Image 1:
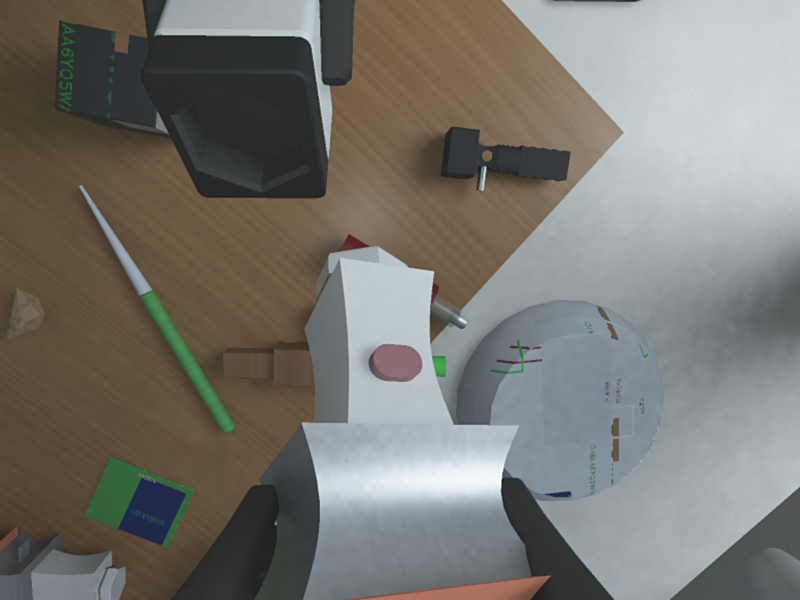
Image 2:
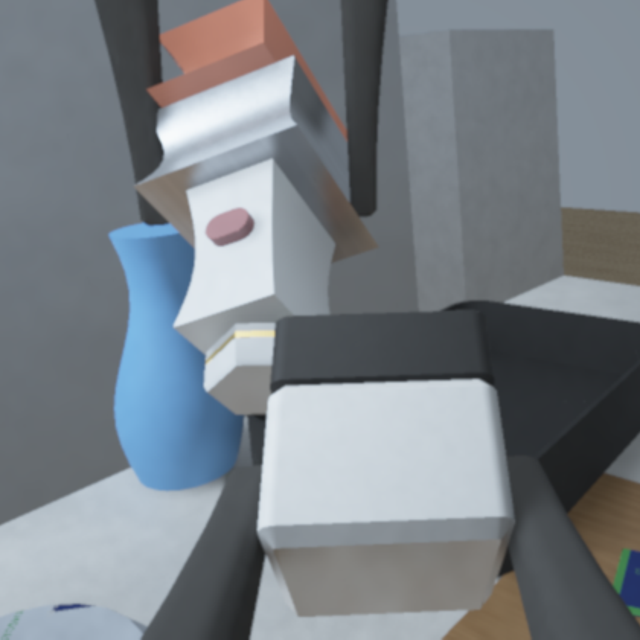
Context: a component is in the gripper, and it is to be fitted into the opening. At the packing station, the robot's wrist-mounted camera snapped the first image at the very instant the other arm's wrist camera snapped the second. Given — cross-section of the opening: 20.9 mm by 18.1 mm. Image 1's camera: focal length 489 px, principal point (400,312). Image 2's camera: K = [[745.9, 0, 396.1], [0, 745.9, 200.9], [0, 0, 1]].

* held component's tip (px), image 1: (361,271)
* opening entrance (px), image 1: (245,144)
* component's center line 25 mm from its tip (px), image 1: (370,394)
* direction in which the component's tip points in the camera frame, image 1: [-0.09, -0.88, 0.46]
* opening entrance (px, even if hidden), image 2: (382,371)
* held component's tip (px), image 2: (265,390)
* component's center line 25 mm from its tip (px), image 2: (265,262)
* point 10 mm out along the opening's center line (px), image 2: (380,304)
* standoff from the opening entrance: 10 mm
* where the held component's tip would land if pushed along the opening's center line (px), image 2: (259,453)
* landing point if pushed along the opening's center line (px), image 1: (363,229)
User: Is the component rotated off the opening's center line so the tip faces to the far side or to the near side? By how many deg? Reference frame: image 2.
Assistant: 1 degree to the near side
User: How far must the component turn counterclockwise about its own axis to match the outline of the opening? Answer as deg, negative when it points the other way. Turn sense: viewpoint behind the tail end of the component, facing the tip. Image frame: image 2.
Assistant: 21
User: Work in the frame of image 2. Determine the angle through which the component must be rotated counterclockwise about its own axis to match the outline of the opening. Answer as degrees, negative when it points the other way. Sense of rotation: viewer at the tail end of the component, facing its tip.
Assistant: 21
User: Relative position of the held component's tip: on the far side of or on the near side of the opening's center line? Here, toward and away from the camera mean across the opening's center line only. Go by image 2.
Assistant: far side
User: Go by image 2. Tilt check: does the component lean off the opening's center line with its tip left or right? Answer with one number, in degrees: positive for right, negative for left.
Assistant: 5
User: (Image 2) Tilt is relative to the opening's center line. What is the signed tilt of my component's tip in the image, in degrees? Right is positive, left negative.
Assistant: 5°
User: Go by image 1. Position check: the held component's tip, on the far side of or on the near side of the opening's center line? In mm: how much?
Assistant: 18 mm to the far side
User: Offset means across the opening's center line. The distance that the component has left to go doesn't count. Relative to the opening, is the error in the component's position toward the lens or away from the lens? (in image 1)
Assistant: Away from the lens
